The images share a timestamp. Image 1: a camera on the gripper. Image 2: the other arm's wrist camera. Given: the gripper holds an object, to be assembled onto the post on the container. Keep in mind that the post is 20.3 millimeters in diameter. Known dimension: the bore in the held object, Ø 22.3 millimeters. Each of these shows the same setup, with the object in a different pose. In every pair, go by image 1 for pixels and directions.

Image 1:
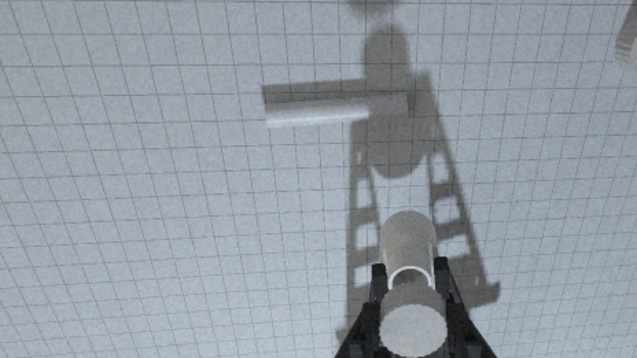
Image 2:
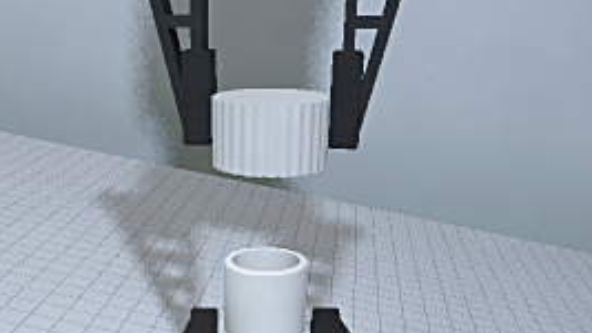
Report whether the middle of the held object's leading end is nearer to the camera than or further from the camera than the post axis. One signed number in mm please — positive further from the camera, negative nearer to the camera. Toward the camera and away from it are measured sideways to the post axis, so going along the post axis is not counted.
-3
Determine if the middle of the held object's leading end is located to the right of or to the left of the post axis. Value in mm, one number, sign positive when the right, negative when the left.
0
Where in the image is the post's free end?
(410, 284)

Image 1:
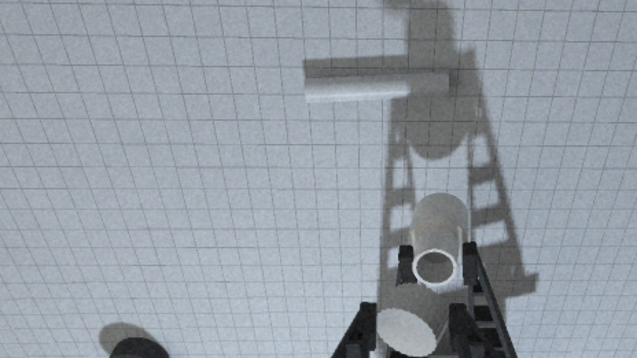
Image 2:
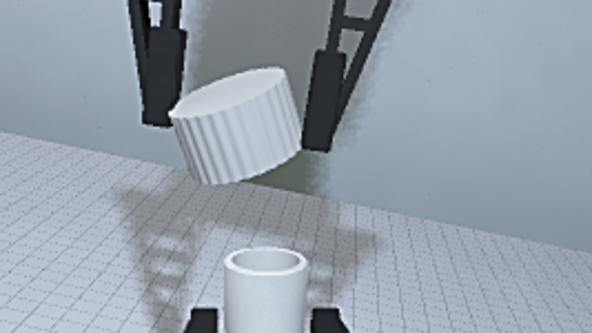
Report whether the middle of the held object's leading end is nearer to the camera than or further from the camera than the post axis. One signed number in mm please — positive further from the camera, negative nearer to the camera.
+4
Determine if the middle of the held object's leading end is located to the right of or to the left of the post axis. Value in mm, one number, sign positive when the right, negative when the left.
-4
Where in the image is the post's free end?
(434, 268)
